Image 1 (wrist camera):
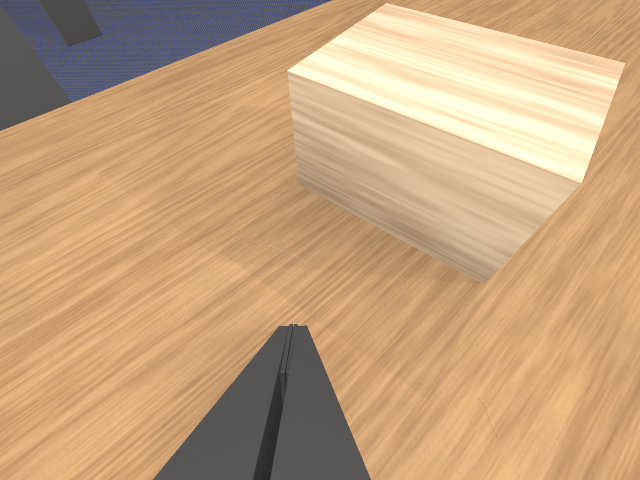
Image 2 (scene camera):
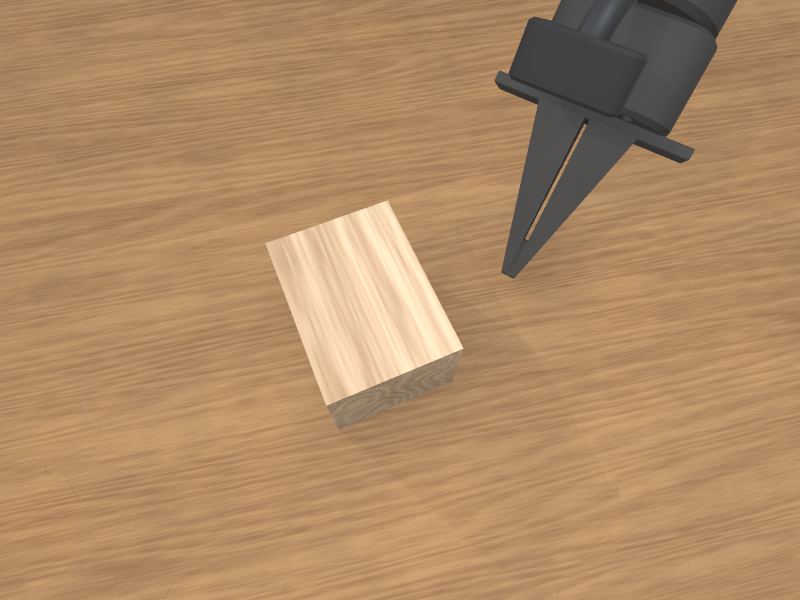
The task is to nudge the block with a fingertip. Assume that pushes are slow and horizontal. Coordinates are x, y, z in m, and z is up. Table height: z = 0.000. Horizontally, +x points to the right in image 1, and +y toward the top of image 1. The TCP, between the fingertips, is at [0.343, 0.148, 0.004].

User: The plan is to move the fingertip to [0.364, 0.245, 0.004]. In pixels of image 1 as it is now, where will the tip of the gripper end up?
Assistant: [344, 140]

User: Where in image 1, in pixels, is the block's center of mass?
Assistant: [432, 135]

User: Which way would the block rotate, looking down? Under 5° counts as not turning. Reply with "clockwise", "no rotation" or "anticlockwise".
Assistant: clockwise
